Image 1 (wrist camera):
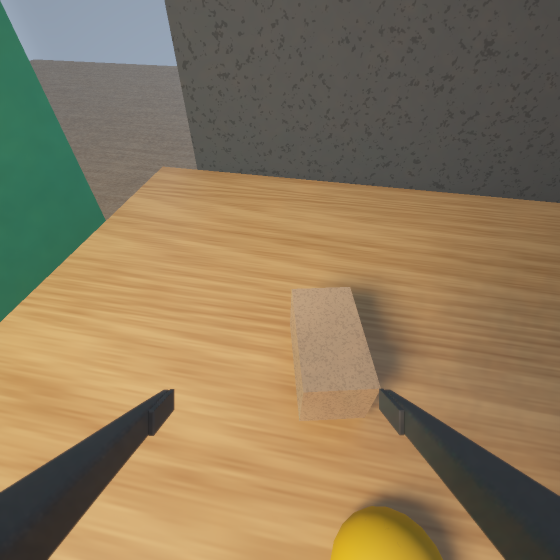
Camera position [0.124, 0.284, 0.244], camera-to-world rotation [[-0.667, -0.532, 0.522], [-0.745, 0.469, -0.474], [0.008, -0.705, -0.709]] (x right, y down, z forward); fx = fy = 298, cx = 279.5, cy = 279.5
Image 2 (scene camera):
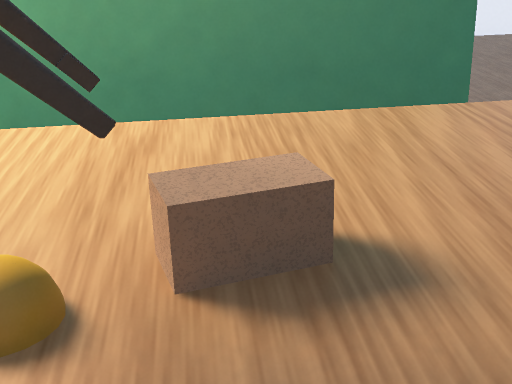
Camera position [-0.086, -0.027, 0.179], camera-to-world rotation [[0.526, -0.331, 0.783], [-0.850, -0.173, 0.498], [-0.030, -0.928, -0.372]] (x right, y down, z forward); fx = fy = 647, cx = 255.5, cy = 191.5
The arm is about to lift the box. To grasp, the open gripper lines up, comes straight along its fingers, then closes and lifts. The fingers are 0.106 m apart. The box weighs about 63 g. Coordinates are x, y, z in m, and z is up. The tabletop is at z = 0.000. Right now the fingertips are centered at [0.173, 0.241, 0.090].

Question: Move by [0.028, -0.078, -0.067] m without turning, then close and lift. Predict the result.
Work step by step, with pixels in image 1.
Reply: Open fingertips: [261, 347] and [385, 347]
Their height above the table: 0.023 m
Way in: clear.
The fingers overlap it by 0.046 m from their tips.
Width at the pads: 0.052 m
Once gripped, the pads press on it head-on.
Weight: about 63 g
Center of mass: [326, 349]
The pads can hold that.
Answer: It's held firmly, and lifts cleanly.
